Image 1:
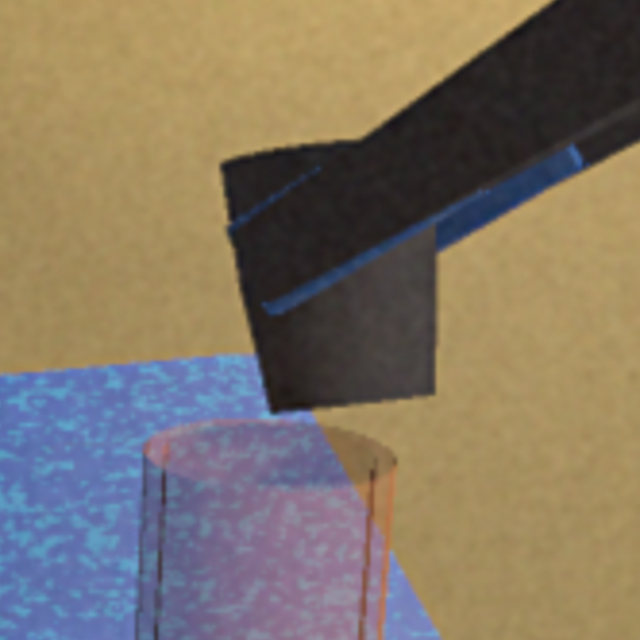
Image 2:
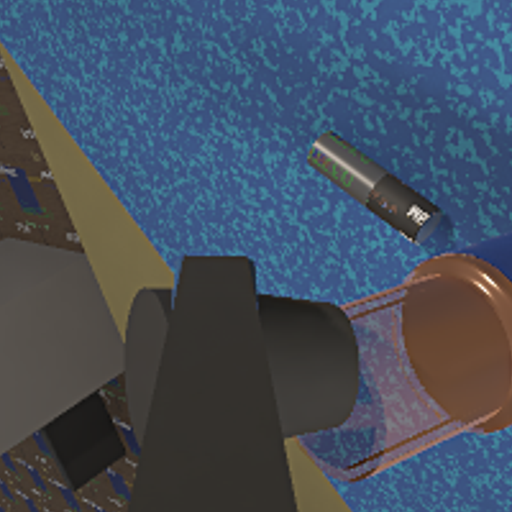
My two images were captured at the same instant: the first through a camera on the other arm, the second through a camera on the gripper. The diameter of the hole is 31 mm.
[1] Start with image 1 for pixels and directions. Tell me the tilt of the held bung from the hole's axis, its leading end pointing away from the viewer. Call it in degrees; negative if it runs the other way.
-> -15
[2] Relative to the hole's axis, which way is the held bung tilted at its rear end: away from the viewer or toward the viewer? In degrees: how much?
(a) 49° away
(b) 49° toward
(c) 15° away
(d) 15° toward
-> c
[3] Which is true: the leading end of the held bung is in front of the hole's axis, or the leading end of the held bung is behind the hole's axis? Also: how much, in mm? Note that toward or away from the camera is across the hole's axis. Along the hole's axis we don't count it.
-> Behind, 9.6 mm
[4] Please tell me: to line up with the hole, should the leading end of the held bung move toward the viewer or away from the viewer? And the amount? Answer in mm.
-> Toward, 9.6 mm
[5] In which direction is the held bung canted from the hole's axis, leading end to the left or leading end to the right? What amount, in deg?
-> Right, 10°
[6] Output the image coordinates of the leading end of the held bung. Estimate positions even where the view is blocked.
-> [353, 405]
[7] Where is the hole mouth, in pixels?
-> [271, 452]
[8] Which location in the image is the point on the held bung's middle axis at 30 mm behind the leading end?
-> [330, 206]
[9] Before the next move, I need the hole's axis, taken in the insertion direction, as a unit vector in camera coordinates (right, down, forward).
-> [-0.08, 0.97, 0.21]
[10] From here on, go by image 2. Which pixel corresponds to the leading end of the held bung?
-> [329, 365]
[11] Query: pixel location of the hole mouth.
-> [325, 401]
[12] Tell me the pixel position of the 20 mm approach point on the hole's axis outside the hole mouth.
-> [251, 432]
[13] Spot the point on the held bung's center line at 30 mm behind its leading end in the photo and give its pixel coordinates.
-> [187, 371]
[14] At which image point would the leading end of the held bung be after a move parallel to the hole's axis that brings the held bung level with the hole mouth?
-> [348, 357]
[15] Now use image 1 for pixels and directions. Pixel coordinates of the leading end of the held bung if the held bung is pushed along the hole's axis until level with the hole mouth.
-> [350, 439]
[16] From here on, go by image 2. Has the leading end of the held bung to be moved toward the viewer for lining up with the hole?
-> No
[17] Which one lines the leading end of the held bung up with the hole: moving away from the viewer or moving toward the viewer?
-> Away
